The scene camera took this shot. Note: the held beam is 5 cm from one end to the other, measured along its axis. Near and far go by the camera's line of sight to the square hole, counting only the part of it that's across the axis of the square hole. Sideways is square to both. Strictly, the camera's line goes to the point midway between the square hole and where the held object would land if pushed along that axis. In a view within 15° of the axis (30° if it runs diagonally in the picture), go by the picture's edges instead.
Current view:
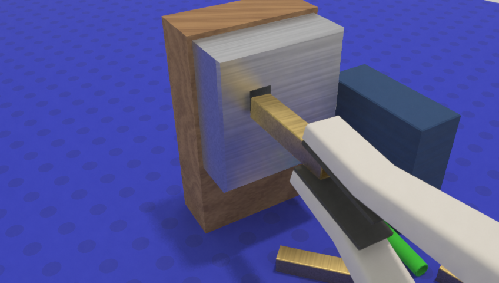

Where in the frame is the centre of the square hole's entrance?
(260, 98)

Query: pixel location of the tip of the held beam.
(260, 105)

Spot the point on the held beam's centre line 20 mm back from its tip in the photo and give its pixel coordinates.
(285, 126)

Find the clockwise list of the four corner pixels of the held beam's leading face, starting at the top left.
(251, 97), (270, 93), (269, 113), (250, 117)

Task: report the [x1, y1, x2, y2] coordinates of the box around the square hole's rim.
[249, 84, 271, 112]

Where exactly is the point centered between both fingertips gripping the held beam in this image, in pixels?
(313, 150)

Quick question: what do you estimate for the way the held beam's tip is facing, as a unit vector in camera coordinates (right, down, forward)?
[-0.50, -0.49, 0.72]

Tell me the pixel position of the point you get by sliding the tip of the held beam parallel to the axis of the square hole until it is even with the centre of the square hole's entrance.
(257, 103)

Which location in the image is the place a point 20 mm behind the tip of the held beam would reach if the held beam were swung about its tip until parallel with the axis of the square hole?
(285, 126)

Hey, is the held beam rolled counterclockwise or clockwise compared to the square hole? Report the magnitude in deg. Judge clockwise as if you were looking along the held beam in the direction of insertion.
4° clockwise

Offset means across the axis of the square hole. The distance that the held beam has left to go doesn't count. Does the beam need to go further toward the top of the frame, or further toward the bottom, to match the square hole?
Further toward the top

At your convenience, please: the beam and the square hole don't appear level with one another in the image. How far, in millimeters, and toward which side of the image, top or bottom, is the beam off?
Toward the bottom, 2.3 mm
